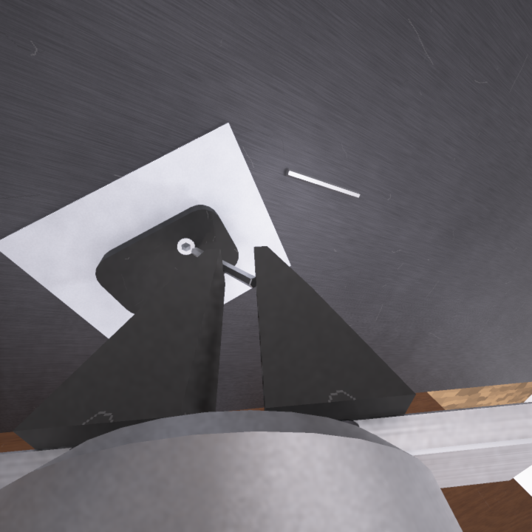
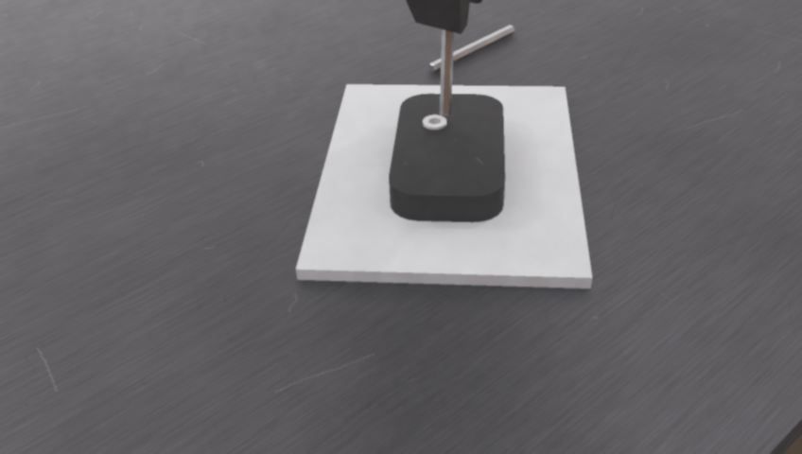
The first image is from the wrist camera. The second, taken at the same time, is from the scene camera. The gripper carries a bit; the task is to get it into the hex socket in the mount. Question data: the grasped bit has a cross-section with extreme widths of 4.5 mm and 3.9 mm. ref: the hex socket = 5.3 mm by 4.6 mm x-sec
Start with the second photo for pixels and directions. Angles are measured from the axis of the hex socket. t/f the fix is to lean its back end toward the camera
true

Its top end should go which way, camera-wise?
Toward the camera.

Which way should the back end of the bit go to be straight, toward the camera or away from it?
Toward the camera, by 20°.

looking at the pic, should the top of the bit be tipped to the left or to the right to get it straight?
left

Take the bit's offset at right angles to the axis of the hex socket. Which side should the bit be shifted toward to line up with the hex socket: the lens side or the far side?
the lens side

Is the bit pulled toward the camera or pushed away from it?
pushed

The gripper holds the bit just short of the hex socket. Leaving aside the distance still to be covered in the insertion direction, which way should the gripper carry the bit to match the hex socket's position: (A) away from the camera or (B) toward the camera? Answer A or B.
B

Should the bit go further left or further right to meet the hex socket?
left

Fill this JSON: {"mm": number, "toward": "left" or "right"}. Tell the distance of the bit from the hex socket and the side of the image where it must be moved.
{"mm": 4.0, "toward": "left"}
